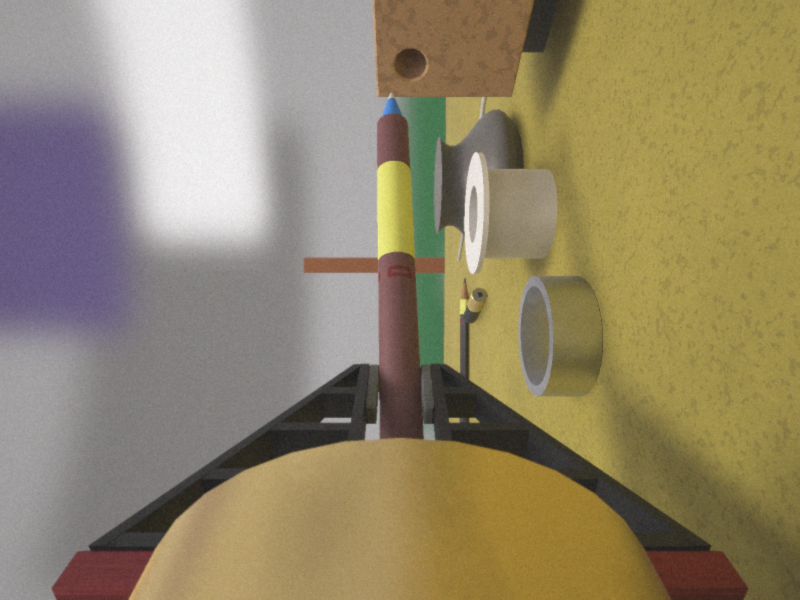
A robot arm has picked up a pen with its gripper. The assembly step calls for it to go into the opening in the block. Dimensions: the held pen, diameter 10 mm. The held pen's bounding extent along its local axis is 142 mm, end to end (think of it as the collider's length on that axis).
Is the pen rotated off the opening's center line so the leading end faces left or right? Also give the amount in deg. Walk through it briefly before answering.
Leading end at (391, 93)
50 mm back along its center line: (395, 215)
If it were straight, that would be at (389, 206)
The difference has a component of 5.0 px right
At about 3.56 px/mm, that's 5.0 / 3.56 = 1.4 mm
Its tail end leans asin(1.4 / 50) = 2° that way, so its leading end points left
So: Left, 2 deg
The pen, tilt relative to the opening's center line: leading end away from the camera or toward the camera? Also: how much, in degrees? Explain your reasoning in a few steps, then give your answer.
If it were straight, the pen would be seen about 35° from end-on
It's seen about 39° from end-on
Its tail end leans 39 - 35 = 4° away from the camera, so its leading end points toward the camera
So: Toward, 4 deg
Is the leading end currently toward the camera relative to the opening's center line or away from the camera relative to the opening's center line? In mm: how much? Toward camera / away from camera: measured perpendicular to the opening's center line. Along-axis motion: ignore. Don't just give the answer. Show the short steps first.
Leading end at (391, 93), opening at (410, 65)
Gap along the axis ≈ 9.6 mm
Pushed straight in, it lands at (391, 76)
Its miss has a component of 10.9 px away from the camera
Scale that way ≈ 2.77 px/mm
Offset = 10.9 / 2.77 = 3.9 mm
So: Away, 3.9 mm
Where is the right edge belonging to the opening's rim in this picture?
(426, 65)
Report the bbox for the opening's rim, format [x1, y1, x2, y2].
[394, 49, 426, 80]
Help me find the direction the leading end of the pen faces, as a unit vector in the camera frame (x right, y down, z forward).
[-0.03, -0.89, 0.45]
